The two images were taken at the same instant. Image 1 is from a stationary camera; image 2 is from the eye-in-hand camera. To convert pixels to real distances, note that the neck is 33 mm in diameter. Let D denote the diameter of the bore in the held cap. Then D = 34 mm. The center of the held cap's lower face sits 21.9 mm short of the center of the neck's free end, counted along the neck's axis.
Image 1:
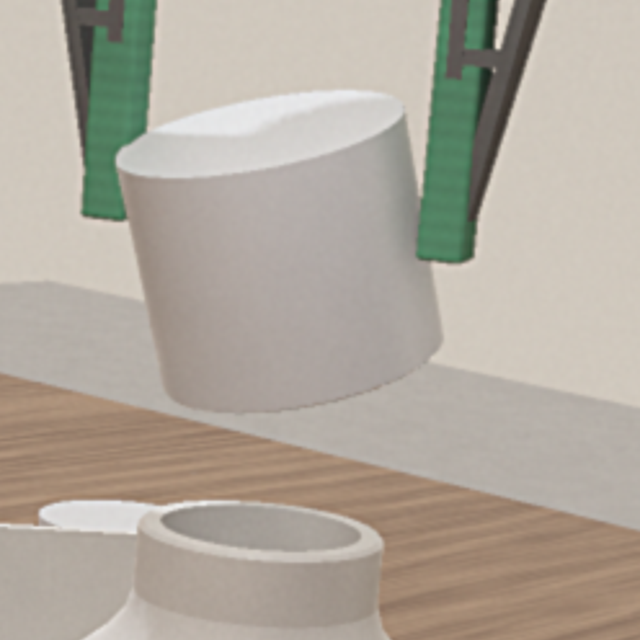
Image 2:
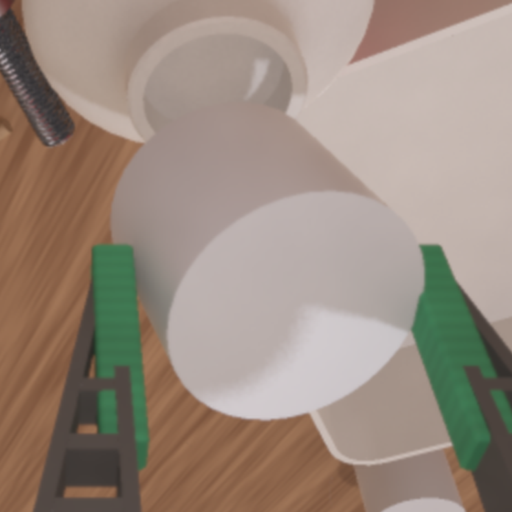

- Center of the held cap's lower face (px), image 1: (303, 361)
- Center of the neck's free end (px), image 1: (261, 527)
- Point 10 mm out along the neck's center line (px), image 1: (267, 454)
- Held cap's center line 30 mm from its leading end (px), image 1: (262, 146)
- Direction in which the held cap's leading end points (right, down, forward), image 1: [0.17, 0.93, 0.33]
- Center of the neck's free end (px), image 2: (217, 97)
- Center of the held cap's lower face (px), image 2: (219, 206)
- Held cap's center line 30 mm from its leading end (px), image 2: (292, 304)
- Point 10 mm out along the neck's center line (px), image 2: (224, 131)
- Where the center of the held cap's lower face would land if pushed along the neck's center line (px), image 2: (204, 128)
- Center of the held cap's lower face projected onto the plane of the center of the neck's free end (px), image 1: (289, 519)
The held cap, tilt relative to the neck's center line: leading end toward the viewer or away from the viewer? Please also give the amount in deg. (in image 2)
Away, 10.3°
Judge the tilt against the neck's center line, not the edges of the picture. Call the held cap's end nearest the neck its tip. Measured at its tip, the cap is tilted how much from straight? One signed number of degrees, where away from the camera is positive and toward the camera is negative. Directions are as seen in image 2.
+10.3°
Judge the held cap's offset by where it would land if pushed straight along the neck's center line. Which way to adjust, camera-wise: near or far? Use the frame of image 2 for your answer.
Near.
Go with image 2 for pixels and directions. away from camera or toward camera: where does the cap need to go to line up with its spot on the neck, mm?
toward camera, 6.4 mm
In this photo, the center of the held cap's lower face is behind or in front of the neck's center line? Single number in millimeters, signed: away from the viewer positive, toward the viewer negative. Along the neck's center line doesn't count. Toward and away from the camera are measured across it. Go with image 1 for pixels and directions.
6.2
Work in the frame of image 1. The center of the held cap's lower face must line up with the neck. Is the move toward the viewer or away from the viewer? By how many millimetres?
Toward, 6.2 mm
